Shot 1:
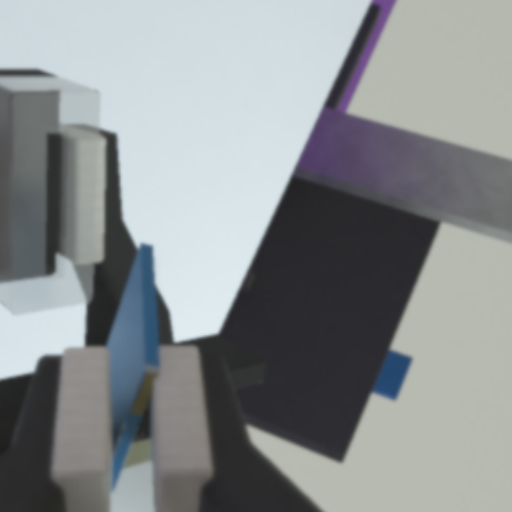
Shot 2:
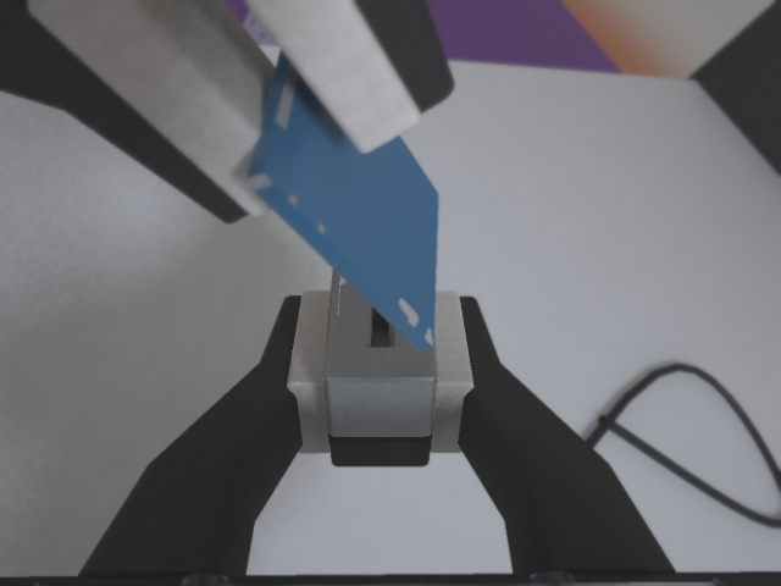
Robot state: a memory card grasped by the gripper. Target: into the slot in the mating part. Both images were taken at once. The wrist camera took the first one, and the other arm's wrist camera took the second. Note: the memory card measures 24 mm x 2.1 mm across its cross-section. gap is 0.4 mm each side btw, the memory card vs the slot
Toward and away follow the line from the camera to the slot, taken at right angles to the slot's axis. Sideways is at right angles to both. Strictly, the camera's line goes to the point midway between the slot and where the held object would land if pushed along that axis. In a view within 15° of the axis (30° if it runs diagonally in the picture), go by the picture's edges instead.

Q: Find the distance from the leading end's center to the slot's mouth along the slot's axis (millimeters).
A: 14.9
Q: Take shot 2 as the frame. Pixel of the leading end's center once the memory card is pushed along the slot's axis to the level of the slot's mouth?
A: [423, 345]
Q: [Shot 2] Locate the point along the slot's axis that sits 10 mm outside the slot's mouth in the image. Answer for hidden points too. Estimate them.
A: [380, 238]
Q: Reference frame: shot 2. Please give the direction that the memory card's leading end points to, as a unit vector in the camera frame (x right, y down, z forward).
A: [0.47, 0.48, 0.74]
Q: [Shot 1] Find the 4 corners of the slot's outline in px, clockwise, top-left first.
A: [49, 134], [64, 133], [61, 274], [46, 276]
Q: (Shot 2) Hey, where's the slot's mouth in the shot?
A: [380, 288]
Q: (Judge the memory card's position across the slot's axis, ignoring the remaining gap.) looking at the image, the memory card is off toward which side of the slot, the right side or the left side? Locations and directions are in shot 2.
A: the right side
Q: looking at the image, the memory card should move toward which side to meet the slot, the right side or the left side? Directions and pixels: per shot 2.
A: the left side
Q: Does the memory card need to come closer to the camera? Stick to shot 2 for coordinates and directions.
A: No.
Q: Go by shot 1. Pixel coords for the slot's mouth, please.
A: [55, 207]
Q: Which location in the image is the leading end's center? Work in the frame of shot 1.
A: [127, 302]
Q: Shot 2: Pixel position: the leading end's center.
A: [429, 267]
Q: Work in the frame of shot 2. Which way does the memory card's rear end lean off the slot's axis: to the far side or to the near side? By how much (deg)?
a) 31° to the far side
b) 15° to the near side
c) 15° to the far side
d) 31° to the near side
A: b
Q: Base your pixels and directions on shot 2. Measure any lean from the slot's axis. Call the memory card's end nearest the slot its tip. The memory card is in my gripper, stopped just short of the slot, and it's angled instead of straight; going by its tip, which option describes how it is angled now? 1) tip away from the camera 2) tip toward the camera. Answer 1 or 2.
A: 1
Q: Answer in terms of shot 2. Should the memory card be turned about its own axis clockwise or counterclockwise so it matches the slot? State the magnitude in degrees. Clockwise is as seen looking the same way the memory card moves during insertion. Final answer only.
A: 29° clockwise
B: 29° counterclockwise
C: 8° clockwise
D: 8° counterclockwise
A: D
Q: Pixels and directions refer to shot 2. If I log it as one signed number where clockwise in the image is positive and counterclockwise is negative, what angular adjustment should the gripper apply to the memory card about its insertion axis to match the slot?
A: -8°
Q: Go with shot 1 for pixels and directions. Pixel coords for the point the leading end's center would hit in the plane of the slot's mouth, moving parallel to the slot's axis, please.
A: [85, 272]
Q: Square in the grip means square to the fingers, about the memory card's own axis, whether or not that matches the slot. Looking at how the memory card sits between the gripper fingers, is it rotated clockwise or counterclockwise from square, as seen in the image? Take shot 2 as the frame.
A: Clockwise
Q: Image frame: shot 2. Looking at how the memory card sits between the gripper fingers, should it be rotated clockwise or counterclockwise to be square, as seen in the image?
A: Counterclockwise
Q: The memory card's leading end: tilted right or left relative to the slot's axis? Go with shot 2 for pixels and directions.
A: right
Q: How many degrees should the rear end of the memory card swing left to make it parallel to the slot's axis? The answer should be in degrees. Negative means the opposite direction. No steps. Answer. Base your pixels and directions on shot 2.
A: -28
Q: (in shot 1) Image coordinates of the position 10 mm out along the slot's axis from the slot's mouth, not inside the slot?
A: [82, 225]
